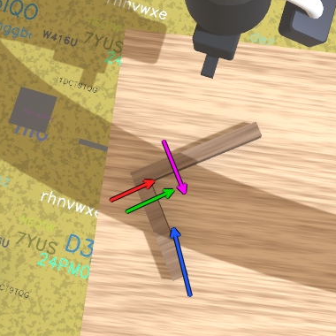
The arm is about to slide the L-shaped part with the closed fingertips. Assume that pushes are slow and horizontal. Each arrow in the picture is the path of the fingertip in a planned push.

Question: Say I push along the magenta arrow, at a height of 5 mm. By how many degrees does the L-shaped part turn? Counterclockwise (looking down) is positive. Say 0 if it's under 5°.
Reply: 0
